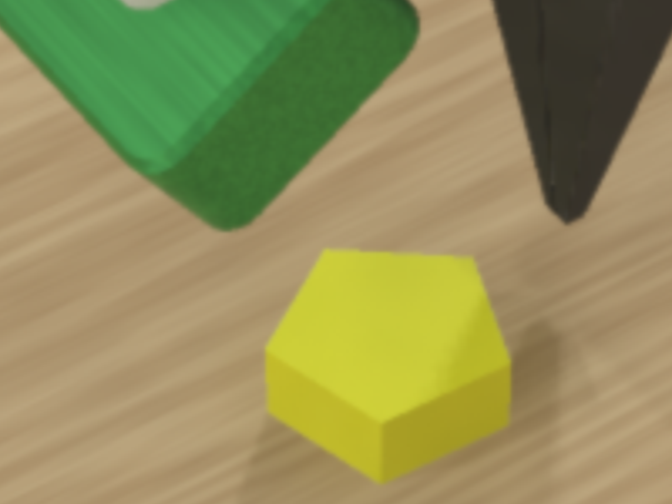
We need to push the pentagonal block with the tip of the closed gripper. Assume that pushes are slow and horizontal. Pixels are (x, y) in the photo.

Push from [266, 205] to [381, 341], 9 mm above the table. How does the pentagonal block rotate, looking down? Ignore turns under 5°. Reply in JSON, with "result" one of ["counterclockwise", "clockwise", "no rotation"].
{"result": "no rotation"}
